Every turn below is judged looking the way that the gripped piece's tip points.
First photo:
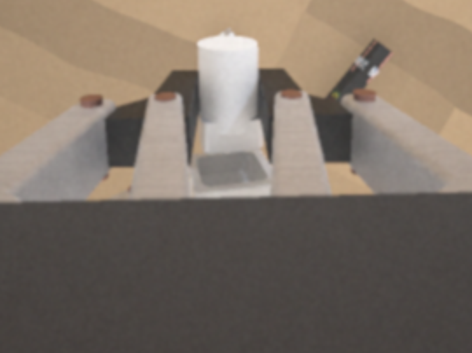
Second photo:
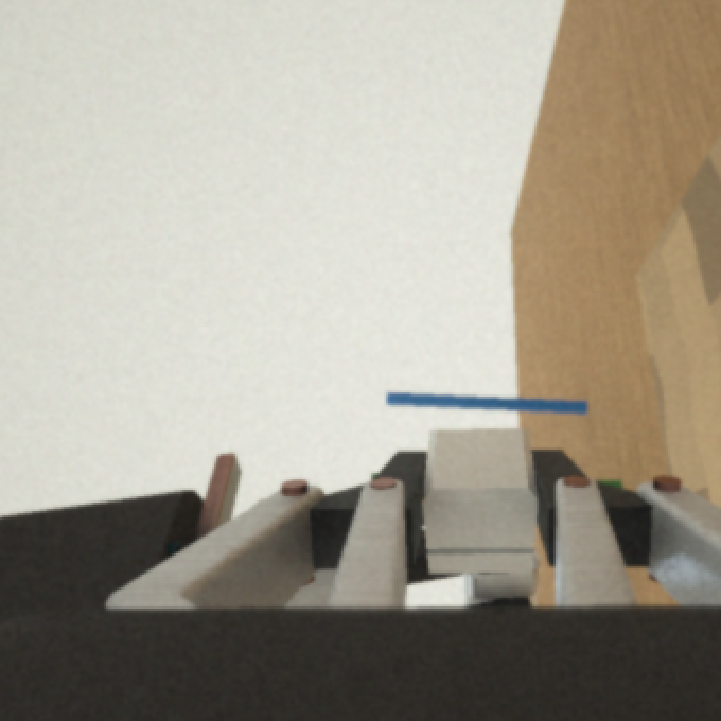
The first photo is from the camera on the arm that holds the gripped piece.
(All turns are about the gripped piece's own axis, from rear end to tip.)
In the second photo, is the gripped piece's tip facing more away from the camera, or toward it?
toward
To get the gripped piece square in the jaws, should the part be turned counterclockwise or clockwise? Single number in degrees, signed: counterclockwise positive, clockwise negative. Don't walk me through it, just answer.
-8
